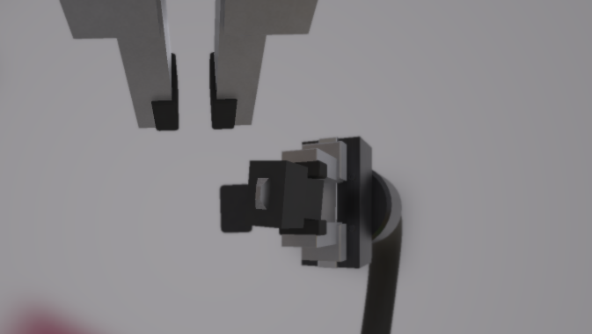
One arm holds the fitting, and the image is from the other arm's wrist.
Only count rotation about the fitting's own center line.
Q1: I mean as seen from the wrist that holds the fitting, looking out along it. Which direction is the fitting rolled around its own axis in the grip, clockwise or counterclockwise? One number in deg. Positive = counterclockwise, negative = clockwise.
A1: 4
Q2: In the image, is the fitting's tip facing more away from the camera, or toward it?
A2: toward
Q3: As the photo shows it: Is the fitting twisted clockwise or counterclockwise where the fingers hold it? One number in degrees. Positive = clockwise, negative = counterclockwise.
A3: 4
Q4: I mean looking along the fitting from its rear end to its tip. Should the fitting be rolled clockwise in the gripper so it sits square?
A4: yes
